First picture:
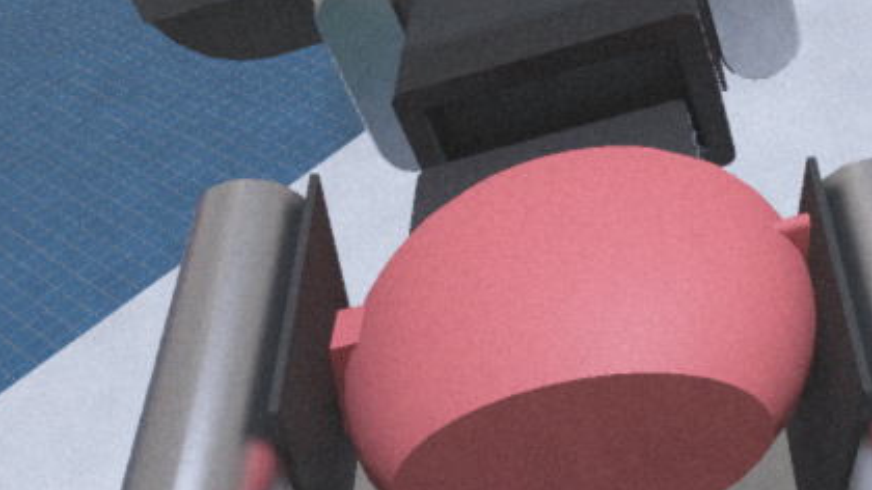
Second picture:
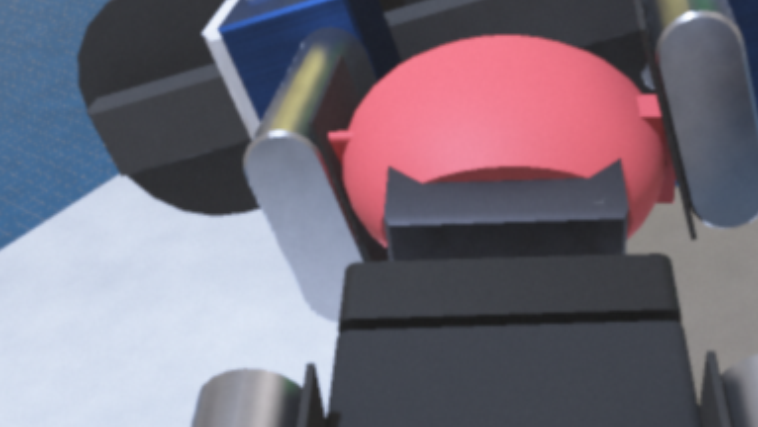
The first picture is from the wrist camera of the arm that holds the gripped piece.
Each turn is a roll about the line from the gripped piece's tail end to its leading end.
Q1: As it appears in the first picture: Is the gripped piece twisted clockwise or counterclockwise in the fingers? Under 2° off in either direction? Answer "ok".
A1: counterclockwise

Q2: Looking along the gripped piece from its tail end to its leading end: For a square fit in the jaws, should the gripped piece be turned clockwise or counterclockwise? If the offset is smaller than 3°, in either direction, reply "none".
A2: clockwise
